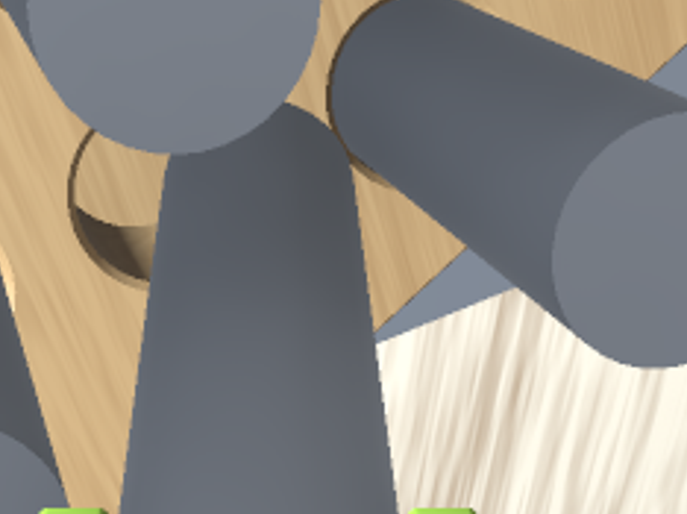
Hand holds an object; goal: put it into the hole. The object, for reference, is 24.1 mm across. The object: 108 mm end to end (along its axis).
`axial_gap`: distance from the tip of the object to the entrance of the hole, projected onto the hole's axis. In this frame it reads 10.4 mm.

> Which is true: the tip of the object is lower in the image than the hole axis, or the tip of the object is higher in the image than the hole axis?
Higher
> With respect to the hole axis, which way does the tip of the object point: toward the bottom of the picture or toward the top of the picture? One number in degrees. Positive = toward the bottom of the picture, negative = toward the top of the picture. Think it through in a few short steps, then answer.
Tip at [258, 192]
50 mm back along its center line: [258, 369]
If it were straight, that would be at [366, 310]
The difference has a component of 57.2 px toward the bottom of the picture
At about 9.5 px/mm, that's 57.2 / 9.5 = 6.0 mm
Its rear end leans asin(6.0 / 50) = 7° that way, so its tip points toward the top of the picture
Final answer: -7
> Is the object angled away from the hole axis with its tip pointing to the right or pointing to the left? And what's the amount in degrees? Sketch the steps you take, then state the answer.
Tip at [258, 192]
50 mm back along its center line: [258, 369]
If it were straight, that would be at [366, 310]
The difference has a component of 103.3 px to the left
At about 9.67 px/mm, that's 103.3 / 9.67 = 10.7 mm
Its rear end leans asin(10.7 / 50) = 12° that way, so its tip points to the right
Final answer: Right, 12 degrees
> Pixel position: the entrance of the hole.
[169, 193]
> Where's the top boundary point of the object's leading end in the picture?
[258, 98]
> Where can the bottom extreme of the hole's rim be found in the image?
[171, 285]
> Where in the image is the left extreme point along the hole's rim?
[75, 198]
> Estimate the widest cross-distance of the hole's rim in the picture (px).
190 px
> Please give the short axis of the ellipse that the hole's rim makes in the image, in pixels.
183 px
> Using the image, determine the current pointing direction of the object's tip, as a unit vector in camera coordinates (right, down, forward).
[0.00, -0.53, 0.85]
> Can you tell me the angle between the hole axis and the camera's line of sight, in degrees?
17 degrees
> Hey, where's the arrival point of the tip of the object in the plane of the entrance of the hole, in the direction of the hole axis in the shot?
[241, 173]
